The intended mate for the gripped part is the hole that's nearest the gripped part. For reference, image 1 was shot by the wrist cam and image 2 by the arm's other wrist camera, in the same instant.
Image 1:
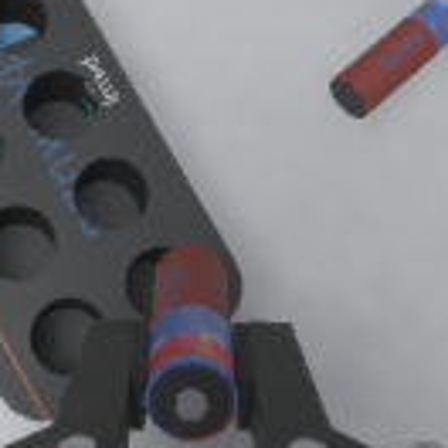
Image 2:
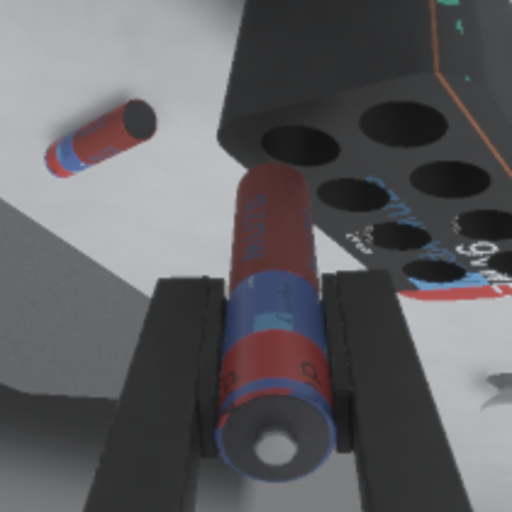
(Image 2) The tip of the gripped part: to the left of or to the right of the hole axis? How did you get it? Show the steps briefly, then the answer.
Leading end at [272, 194], hole at [300, 146]
Gap along the axis ≈ 10.7 mm
Pushed straight in, it lands at [279, 145]
Its miss has a component of 21.1 px left
Scale that way ≈ 4.84 px/mm
Offset = 21.1 / 4.84 = 4.4 mm
Answer: Left
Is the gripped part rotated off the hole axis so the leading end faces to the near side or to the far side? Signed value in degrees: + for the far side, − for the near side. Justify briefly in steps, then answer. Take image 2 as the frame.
If it were straight, the gripped part would be seen about 65° from end-on
It's seen about 33° from end-on
Its back end leans 65 - 33 = 32° to the near side, so its leading end points to the far side
Answer: 32
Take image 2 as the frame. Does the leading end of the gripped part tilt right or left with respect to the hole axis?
Left
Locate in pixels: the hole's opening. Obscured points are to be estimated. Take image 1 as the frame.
[162, 284]
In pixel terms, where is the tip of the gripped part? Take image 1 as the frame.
[191, 276]
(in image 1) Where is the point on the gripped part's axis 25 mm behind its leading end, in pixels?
[191, 330]
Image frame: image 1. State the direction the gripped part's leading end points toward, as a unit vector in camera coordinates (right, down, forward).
[0.00, -0.33, 0.94]
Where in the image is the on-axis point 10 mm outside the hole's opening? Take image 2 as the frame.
[295, 192]
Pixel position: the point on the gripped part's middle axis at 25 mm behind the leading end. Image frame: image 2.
[274, 286]
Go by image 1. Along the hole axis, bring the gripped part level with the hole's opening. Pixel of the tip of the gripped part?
[182, 284]
